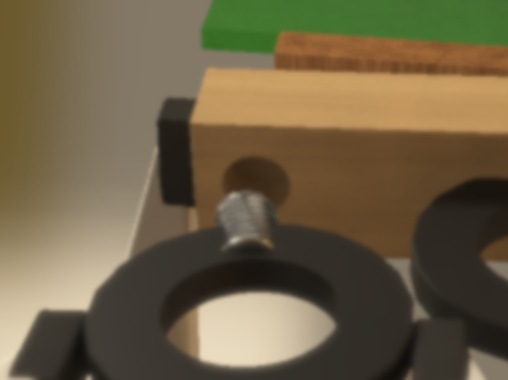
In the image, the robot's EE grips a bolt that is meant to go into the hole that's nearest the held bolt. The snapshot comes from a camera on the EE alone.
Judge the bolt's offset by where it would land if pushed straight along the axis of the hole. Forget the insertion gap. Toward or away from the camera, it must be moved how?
Away from the camera
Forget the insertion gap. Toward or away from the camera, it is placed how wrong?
Too much toward the camera
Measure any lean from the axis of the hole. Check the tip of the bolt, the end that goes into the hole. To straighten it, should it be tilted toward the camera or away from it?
Toward the camera
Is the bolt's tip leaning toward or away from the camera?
It's leaning away from the camera.
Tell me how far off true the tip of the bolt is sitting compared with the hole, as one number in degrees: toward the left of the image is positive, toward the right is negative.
8°
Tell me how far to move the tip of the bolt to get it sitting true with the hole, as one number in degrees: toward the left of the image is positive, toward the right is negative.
-8°
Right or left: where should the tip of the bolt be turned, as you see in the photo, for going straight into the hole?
right
